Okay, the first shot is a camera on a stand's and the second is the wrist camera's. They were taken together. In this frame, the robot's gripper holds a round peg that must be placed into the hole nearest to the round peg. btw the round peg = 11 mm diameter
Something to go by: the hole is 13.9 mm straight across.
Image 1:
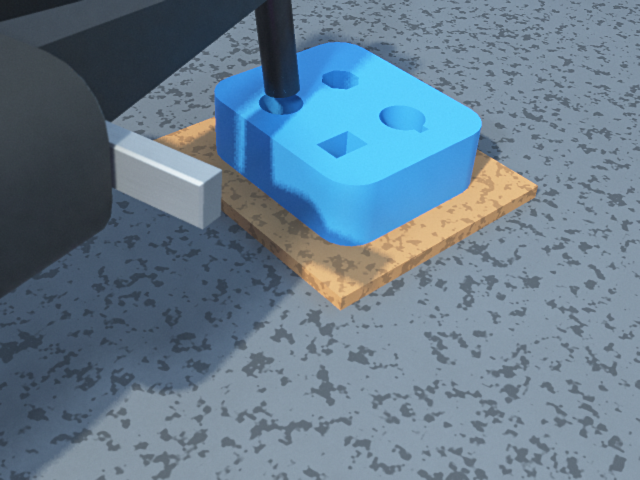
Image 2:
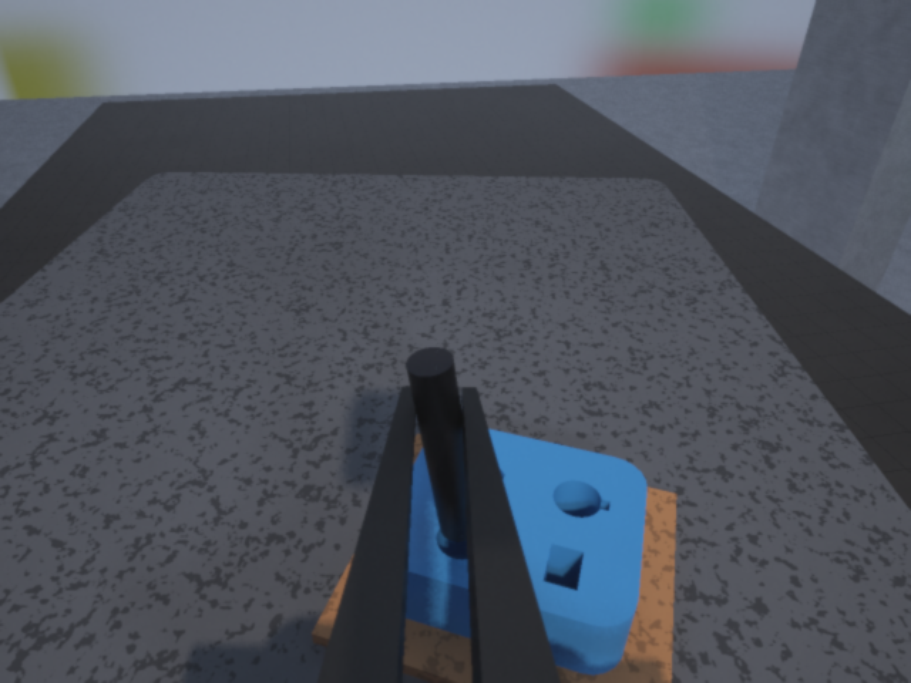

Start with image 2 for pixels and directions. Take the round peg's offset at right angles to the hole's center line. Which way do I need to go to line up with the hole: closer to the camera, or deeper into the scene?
Closer to the camera.
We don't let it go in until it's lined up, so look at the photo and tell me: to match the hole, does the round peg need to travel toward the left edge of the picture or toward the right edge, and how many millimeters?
Toward the right edge, 0.6 mm
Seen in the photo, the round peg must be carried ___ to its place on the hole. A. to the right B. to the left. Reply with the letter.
A
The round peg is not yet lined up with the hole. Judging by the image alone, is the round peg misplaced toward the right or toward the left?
Toward the left
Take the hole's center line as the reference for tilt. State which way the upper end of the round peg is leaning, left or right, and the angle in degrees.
Left, 8 degrees
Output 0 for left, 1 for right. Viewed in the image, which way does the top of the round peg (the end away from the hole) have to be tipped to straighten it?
1
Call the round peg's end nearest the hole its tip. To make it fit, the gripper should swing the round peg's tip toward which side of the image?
Left
